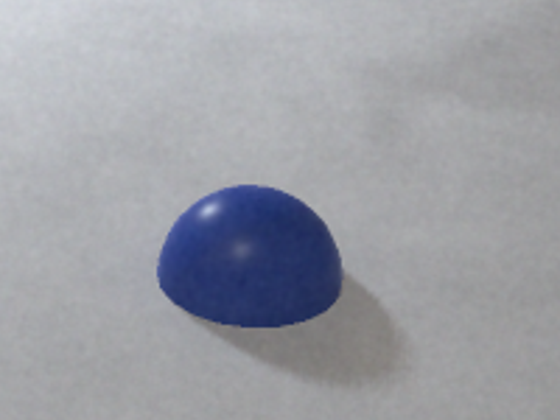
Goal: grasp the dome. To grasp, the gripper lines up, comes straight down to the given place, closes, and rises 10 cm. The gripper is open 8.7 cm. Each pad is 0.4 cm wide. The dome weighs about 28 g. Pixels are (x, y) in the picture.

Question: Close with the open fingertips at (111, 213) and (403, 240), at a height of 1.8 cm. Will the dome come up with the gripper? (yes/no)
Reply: no
